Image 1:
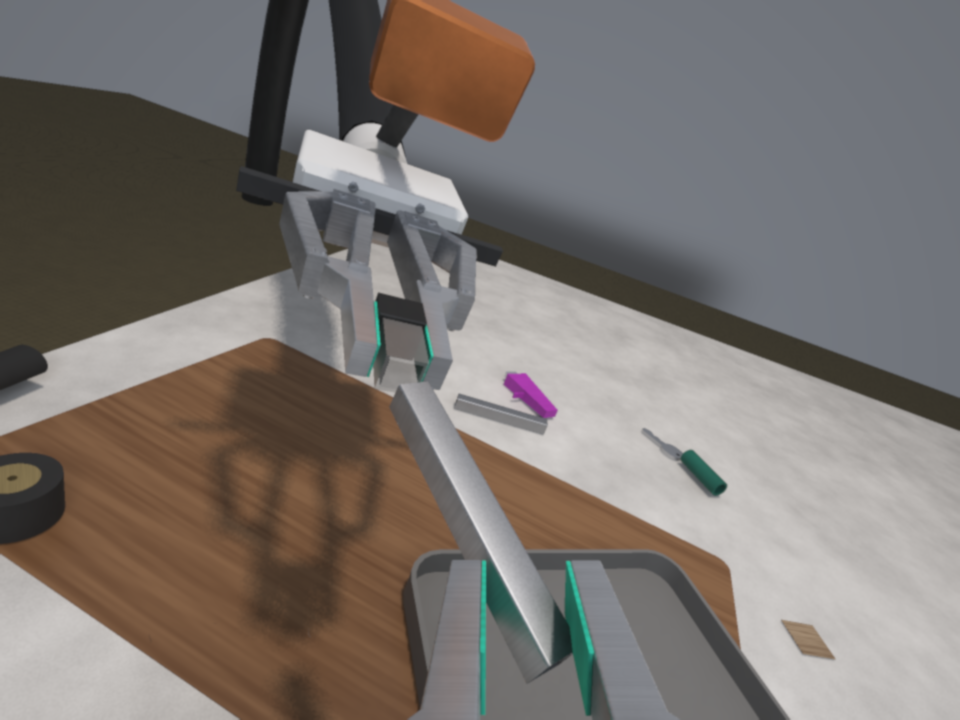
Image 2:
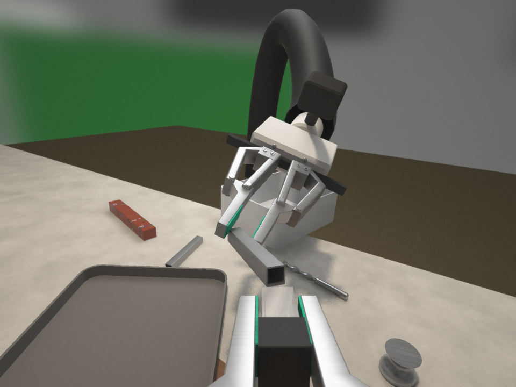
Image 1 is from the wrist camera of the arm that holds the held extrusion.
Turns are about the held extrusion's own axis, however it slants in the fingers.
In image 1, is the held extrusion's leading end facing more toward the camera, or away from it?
Away
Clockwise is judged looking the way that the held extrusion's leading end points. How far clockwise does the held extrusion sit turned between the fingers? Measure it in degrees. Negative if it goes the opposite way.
27.4
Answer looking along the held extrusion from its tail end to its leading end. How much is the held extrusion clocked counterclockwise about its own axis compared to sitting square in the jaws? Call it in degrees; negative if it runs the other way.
-27.4
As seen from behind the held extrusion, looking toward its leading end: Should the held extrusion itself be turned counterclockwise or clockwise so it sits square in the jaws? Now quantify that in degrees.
Counterclockwise, 27.4°
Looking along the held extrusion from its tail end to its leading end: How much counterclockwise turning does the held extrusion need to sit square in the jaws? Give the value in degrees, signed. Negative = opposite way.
27.4
